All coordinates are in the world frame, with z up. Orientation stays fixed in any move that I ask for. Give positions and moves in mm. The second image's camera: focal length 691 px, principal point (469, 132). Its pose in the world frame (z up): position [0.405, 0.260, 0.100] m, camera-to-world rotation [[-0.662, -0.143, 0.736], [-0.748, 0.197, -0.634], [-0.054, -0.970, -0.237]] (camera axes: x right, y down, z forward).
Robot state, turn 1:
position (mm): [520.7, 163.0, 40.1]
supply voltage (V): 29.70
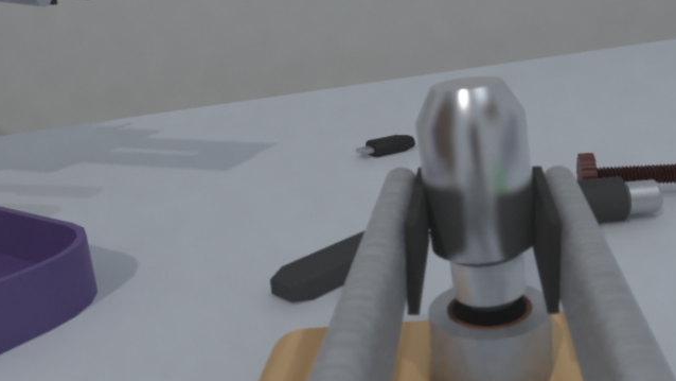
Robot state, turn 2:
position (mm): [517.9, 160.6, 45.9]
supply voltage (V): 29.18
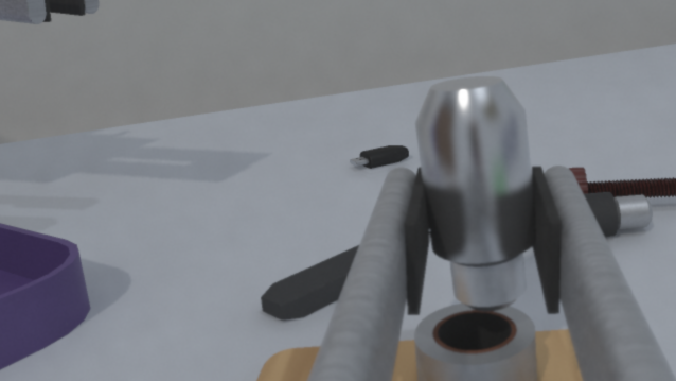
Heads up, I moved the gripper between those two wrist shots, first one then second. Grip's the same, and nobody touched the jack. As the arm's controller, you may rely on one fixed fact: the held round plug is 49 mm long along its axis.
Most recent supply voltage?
29.18 V
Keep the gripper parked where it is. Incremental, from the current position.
[0.0, 0.0, 0.0]
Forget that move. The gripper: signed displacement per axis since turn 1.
[-2.8, -2.4, 5.8]
